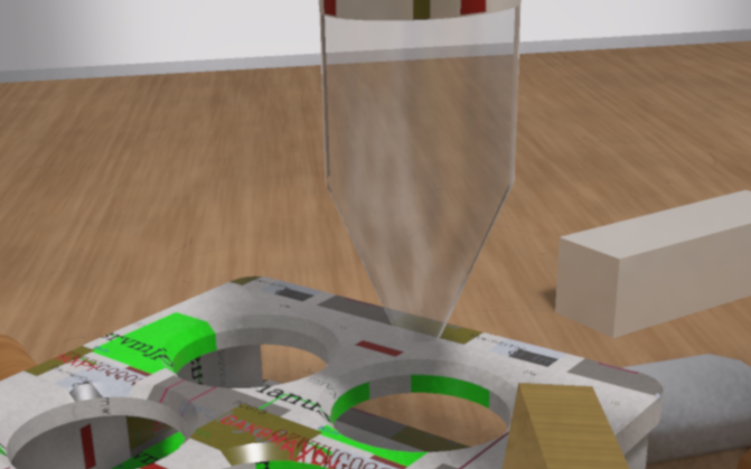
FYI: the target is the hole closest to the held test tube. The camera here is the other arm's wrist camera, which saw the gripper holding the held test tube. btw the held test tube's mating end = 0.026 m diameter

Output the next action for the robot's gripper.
It's lined up and straight, so slide it straight in.
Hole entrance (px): [419, 401]
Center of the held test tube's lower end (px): [418, 333]
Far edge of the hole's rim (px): [419, 364]
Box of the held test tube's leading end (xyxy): [396, 324, 441, 342]
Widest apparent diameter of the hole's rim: 181 px
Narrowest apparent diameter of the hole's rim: 81 px
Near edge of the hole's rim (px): [419, 445]
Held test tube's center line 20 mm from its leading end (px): [418, 203]
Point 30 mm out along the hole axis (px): [420, 212]
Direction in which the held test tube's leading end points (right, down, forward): [0.06, 0.92, 0.40]
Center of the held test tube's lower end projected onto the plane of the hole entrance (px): [418, 401]
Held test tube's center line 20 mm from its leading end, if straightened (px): [419, 203]
